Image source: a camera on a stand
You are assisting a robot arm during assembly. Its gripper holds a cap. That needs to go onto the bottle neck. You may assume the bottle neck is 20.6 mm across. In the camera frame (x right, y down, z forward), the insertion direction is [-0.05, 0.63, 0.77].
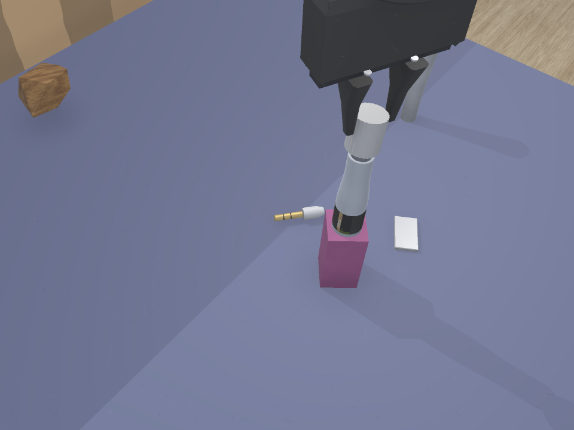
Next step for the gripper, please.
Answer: Tilt the cap's rear end 3° left and 8° to the near side, pivoting on its lower end. Shift the cap 0.7 mm right and 4.8 mm to the far side. Then push it straight on.
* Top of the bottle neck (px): (361, 154)
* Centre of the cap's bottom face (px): (361, 147)
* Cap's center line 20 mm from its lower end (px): (367, 125)
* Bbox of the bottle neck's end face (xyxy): [348, 145, 374, 163]
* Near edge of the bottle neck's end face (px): (359, 163)
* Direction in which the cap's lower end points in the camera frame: [-0.12, 0.72, 0.68]
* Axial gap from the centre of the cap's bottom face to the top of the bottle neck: 11.3 mm
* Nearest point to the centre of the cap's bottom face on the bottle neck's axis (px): (363, 143)
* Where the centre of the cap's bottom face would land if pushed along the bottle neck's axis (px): (359, 158)
